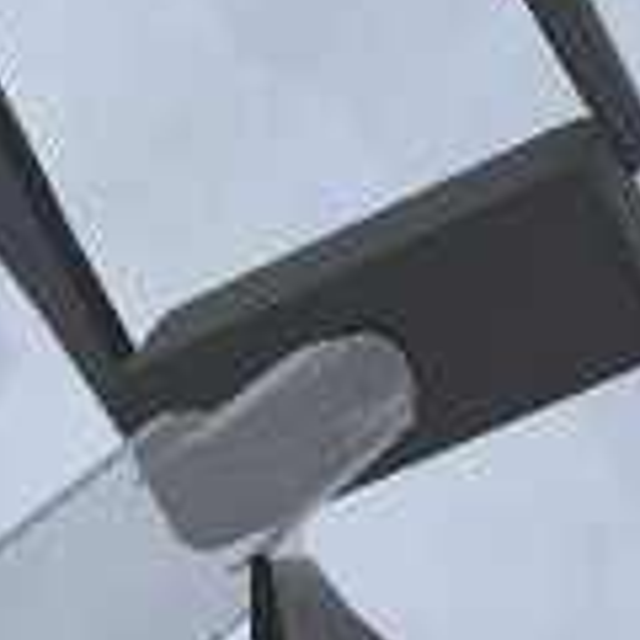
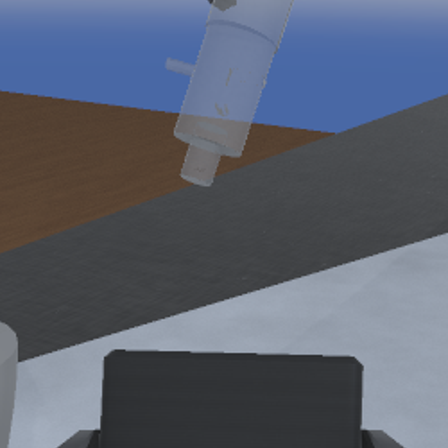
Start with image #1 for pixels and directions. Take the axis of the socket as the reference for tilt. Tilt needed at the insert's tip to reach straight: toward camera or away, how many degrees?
Away, 10°
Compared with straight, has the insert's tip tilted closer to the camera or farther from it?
Closer to the camera.
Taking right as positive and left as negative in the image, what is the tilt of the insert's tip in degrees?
14°
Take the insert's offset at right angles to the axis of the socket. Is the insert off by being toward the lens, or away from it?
Toward the lens, 9.3 mm.
